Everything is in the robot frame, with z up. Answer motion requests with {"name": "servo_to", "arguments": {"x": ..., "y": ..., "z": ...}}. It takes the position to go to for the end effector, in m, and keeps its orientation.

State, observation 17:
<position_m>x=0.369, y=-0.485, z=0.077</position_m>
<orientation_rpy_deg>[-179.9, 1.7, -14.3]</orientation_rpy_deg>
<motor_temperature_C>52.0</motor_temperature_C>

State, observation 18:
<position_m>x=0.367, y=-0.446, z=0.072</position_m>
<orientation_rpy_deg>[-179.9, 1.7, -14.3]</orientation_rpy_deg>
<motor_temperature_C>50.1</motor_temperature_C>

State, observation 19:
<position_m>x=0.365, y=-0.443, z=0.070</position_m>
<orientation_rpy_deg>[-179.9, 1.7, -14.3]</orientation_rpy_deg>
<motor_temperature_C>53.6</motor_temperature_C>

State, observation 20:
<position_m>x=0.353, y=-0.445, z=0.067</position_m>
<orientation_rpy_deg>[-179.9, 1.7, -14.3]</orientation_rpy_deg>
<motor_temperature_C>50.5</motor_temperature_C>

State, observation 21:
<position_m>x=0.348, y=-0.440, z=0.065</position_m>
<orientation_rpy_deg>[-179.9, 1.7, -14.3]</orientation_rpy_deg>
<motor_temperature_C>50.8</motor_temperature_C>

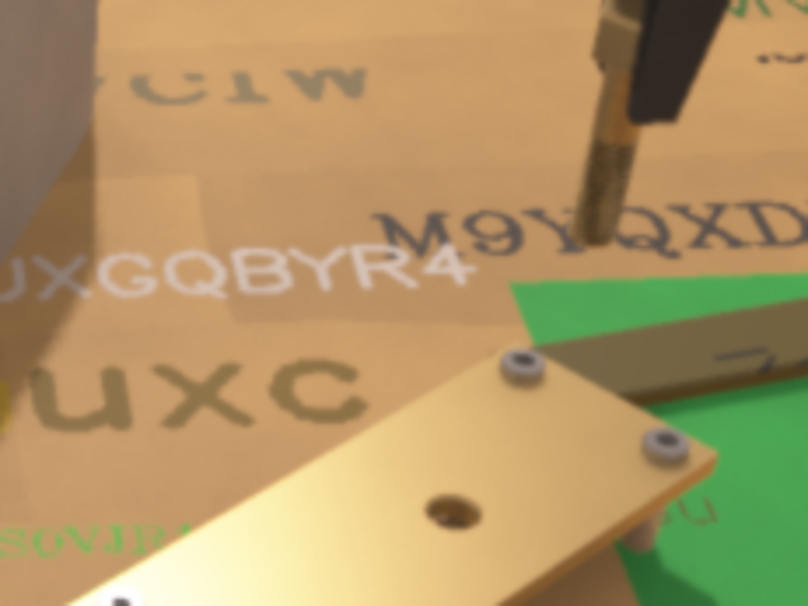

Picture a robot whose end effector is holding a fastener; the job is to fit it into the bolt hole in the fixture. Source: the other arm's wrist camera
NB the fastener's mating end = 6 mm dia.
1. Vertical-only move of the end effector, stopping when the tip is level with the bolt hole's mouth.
{"name": "servo_to", "arguments": {"x": 0.348, "y": -0.440, "z": 0.021}}
